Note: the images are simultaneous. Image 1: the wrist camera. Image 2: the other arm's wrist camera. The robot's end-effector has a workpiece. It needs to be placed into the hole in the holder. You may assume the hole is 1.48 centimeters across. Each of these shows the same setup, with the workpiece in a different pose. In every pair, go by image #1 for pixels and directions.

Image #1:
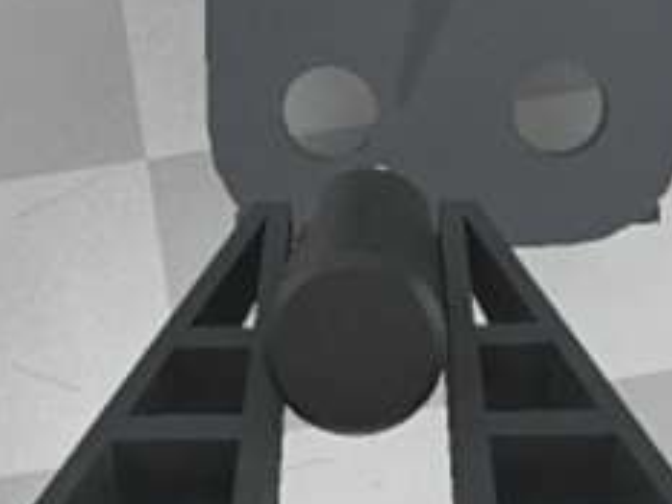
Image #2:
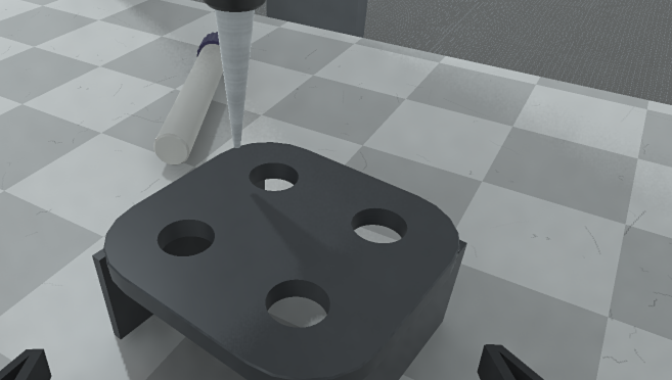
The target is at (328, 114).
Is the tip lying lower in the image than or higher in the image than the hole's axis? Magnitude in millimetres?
7.1 mm lower
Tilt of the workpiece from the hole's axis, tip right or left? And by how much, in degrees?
2 degrees right
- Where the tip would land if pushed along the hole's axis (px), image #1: (379, 160)

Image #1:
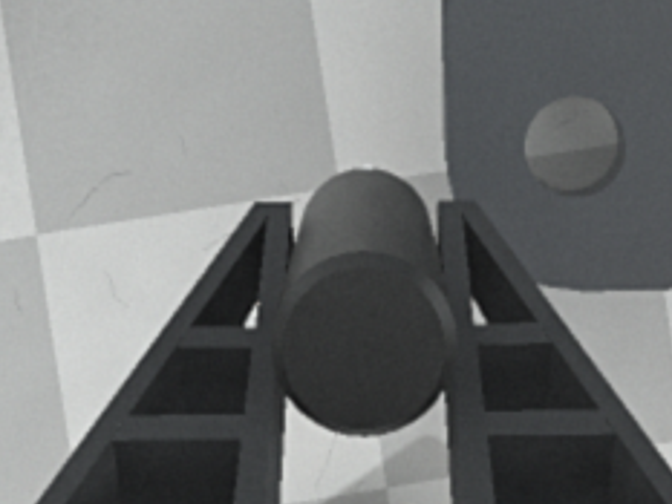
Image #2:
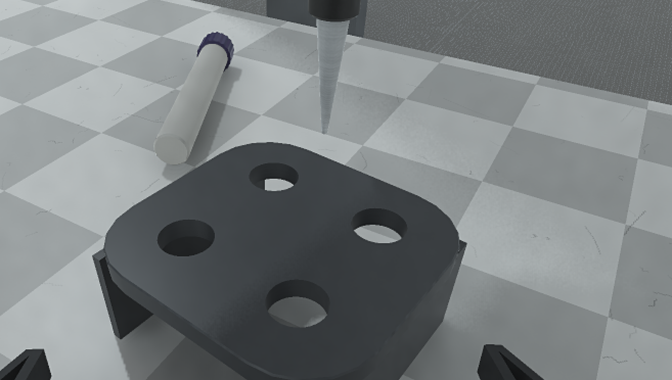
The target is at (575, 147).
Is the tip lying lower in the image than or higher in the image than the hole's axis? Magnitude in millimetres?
3.5 mm lower
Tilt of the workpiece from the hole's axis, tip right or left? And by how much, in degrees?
0 degrees
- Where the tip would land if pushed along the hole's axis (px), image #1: (366, 172)

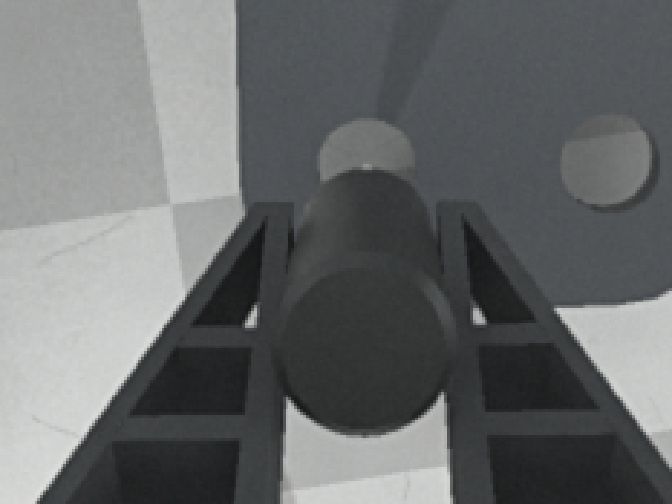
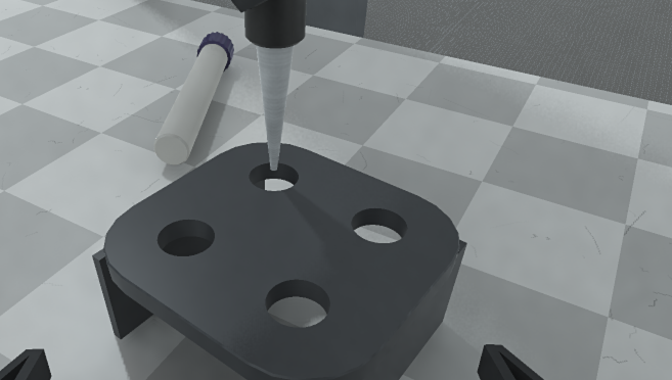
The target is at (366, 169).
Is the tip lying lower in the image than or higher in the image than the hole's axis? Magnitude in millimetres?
0.0 mm
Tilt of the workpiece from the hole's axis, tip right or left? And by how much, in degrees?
0 degrees
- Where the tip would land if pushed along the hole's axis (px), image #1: (366, 169)

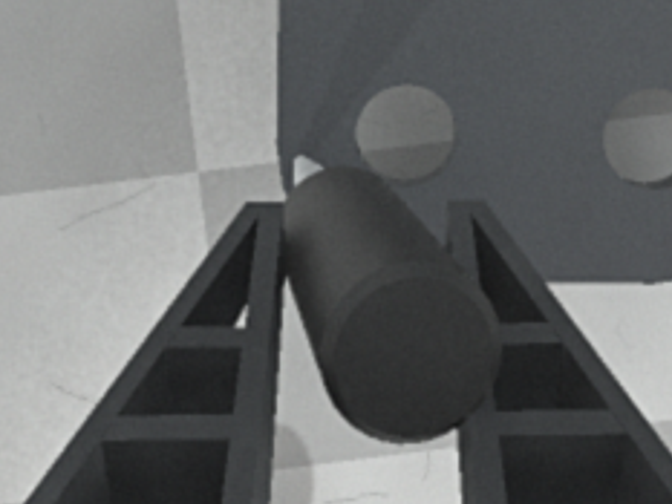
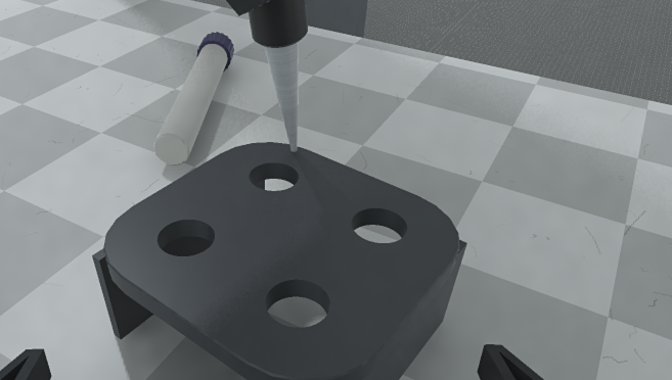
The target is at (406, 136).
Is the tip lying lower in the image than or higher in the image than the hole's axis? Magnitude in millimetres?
3.8 mm lower
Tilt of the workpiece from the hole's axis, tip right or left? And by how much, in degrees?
10 degrees left
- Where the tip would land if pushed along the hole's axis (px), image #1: (301, 162)
